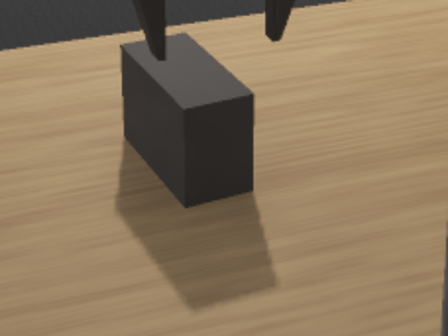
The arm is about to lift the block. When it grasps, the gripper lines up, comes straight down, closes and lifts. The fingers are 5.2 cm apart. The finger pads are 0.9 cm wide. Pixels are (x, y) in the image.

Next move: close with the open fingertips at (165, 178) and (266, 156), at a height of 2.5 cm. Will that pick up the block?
No
